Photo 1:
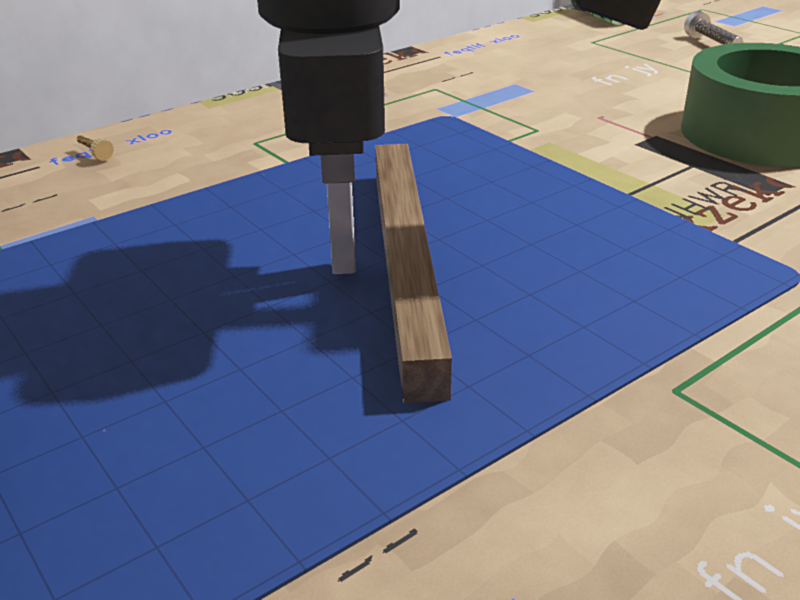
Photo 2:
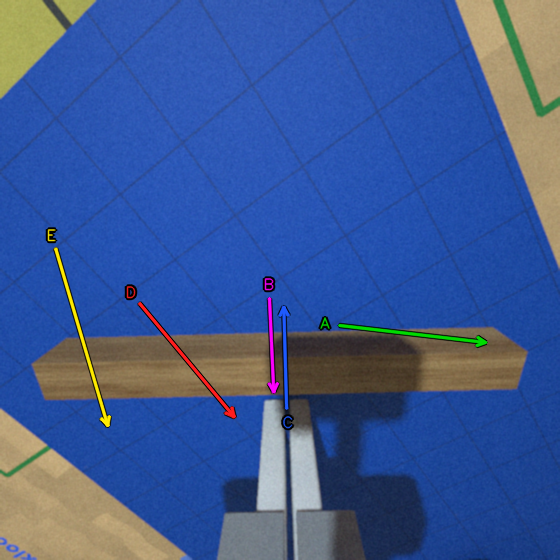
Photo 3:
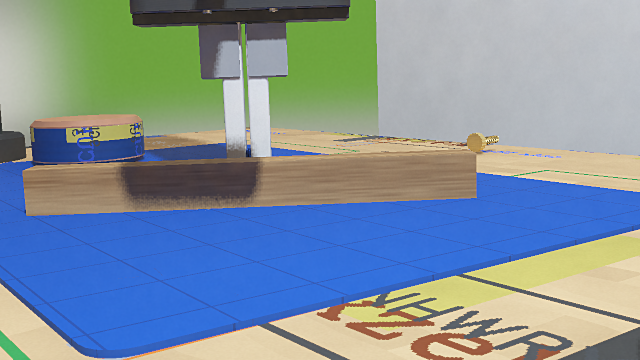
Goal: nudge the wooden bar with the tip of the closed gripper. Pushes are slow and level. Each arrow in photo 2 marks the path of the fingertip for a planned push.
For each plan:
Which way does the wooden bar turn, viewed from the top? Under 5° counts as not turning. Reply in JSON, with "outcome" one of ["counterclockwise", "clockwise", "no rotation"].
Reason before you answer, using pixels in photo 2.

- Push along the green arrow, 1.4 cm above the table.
Center of mass: (278, 362)
Path: (339, 325) to (485, 342)
Looking along the push, its line passes 2.5 cm left of the center of mass.
The fingertip meets that side 81° from head-on, so it slides along it, and the force ends up near the center of mass.
Answer: {"outcome": "no rotation"}
